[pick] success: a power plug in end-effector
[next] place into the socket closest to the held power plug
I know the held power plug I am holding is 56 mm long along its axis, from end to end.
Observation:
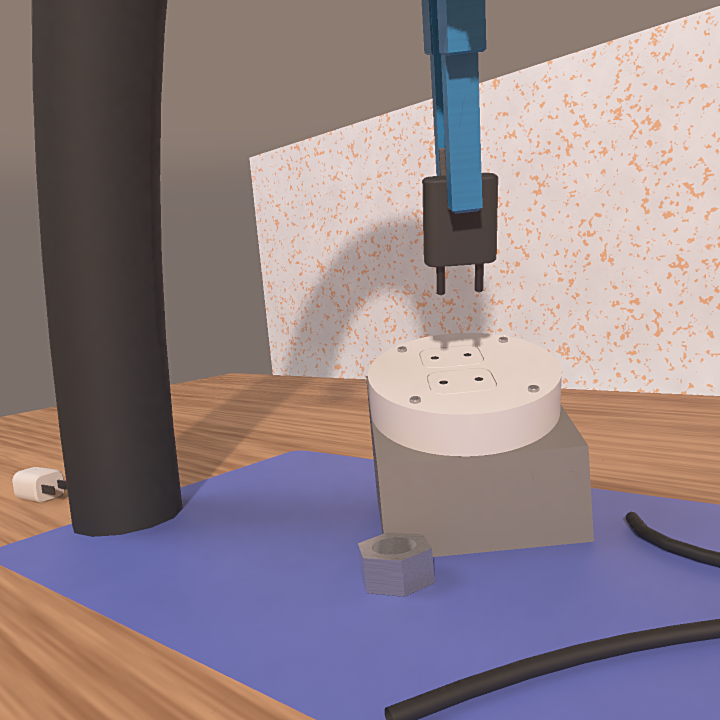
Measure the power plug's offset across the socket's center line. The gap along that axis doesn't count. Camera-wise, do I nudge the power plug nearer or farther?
farther

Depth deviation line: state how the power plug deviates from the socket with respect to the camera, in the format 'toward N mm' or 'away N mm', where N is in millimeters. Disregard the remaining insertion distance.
toward 8 mm

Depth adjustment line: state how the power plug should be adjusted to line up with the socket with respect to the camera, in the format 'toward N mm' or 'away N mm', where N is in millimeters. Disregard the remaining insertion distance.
away 8 mm
